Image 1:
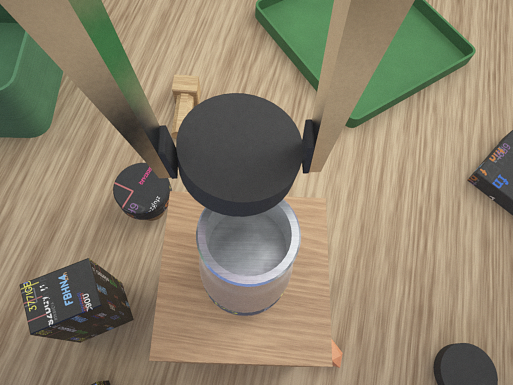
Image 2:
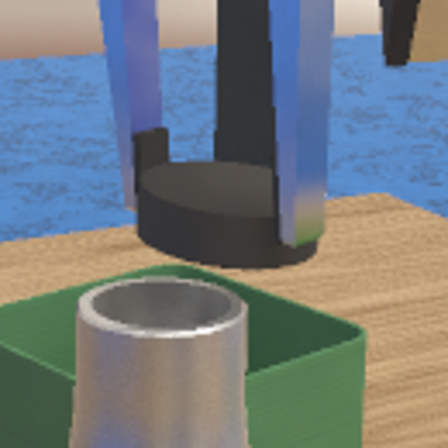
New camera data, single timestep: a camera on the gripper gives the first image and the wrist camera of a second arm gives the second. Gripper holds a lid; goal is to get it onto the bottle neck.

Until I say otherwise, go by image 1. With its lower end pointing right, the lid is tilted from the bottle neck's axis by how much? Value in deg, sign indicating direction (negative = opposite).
-4
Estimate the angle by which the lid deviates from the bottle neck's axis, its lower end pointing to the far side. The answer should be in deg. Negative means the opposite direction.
-2
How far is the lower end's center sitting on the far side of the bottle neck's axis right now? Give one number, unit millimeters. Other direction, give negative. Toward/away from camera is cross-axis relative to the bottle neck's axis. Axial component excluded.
22.8
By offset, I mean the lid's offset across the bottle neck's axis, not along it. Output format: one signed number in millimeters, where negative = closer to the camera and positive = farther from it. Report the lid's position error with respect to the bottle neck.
22.8
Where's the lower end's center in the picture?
(237, 162)
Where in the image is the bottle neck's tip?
(248, 233)
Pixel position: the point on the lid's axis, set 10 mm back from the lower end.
(240, 147)
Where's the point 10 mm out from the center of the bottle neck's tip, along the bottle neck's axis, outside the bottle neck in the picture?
(249, 223)
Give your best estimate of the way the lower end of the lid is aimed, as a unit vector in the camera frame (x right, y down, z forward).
[-0.12, 0.43, 0.90]
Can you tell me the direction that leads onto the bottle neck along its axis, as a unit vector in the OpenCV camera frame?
[-0.04, 0.39, 0.92]
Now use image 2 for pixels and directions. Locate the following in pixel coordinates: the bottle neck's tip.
(161, 303)
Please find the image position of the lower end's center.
(226, 238)
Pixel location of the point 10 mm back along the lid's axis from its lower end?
(231, 195)
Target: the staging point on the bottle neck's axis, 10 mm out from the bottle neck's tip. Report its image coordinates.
(162, 259)
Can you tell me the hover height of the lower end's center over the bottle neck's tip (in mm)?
9.4 mm
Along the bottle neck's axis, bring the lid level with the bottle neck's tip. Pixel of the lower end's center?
(225, 277)
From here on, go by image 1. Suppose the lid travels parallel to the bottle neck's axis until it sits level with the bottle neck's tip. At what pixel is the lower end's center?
(237, 173)
